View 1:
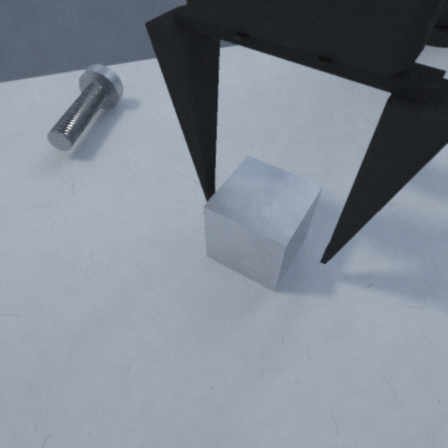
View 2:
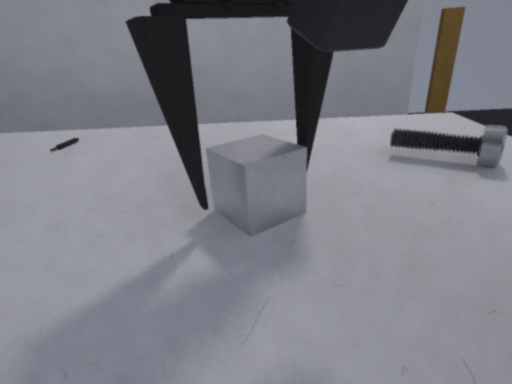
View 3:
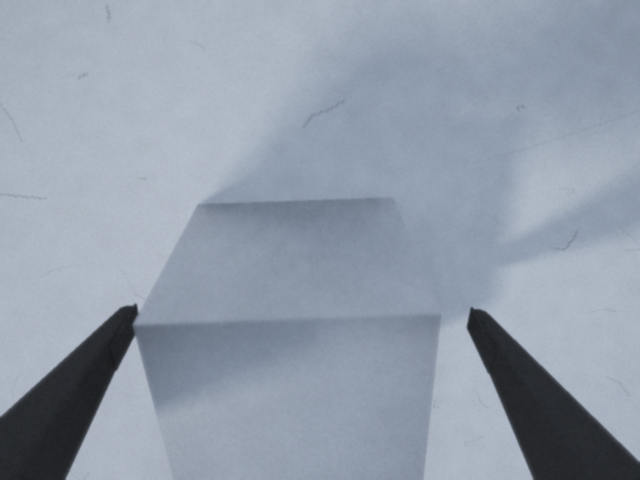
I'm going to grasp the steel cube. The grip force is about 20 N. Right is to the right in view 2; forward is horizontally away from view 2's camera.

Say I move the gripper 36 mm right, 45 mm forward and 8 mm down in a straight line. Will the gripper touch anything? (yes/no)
yes
